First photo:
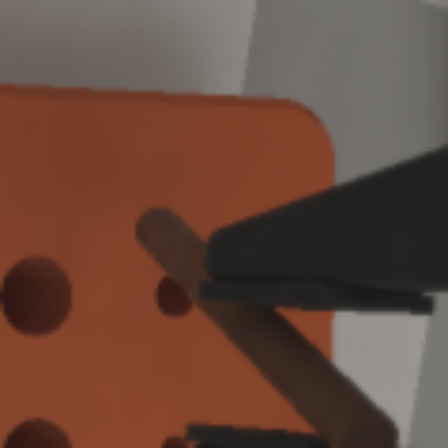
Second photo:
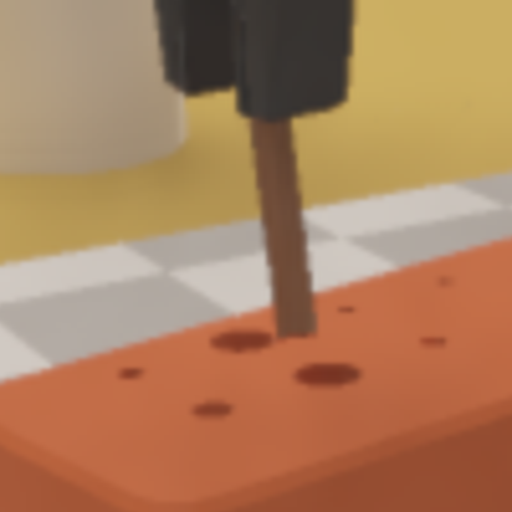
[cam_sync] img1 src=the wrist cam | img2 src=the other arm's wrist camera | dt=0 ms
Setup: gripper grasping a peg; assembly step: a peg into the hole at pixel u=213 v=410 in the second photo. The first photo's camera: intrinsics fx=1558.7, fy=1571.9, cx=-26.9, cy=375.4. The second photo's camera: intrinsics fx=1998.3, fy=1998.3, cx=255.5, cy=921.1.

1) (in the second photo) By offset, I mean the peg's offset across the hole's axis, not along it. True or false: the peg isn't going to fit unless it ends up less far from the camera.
False
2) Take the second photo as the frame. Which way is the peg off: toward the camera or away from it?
Toward the camera, 1.3 mm.
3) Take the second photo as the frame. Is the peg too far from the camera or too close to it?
Too close to the camera, by 1.3 mm.
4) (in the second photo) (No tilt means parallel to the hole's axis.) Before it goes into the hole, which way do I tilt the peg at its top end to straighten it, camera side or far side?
Camera side
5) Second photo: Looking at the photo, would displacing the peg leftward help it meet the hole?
Yes
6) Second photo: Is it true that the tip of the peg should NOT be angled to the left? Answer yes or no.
no
